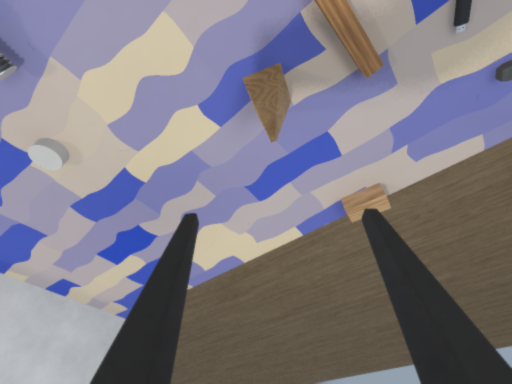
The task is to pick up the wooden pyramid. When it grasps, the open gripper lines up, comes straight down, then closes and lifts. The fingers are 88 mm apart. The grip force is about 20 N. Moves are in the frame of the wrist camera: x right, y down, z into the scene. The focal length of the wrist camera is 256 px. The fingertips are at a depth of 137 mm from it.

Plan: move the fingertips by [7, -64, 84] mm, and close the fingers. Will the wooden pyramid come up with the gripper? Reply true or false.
true

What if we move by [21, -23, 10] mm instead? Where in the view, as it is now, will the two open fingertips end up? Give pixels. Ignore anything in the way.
[238, 176] and [392, 172]

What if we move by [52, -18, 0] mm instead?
[295, 184] and [461, 179]

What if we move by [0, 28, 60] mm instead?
[215, 246] and [330, 243]

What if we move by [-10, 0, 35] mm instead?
[194, 212] and [325, 209]
